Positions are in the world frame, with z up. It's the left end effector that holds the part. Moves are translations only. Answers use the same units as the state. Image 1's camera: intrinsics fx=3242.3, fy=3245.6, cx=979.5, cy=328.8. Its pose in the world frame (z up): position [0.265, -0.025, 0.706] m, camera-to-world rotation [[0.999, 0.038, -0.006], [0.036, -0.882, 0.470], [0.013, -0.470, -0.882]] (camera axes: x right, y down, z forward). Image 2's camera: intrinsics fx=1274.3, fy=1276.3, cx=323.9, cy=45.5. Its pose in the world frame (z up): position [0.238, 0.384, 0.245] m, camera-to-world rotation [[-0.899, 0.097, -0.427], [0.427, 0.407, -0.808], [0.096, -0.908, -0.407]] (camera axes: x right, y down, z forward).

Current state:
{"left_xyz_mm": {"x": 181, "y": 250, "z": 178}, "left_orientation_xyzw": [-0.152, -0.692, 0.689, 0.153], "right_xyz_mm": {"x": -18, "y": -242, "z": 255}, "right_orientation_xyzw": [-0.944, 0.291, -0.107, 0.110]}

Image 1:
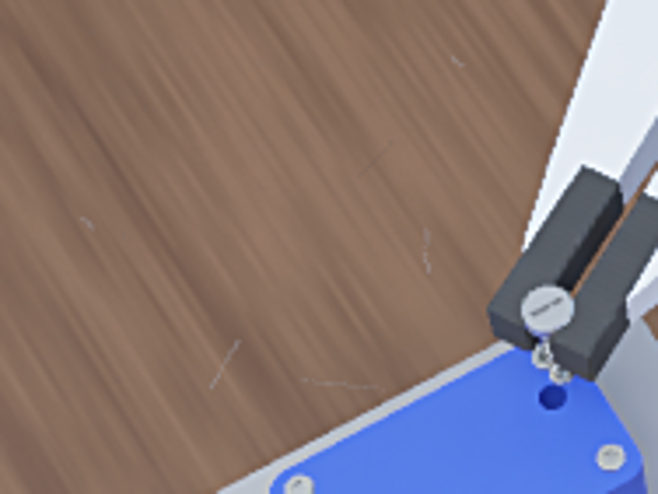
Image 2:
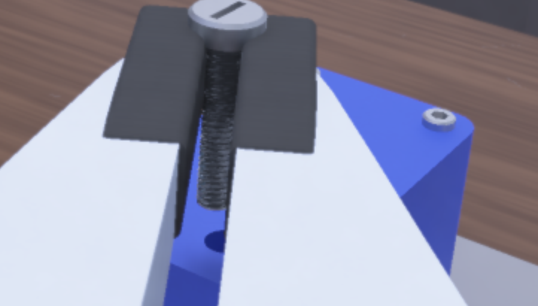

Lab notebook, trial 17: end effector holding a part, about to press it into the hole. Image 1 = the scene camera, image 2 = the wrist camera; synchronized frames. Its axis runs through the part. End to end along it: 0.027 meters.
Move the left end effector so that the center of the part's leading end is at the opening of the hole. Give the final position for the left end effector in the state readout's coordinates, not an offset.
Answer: {"x": 179, "y": 249, "z": 171}
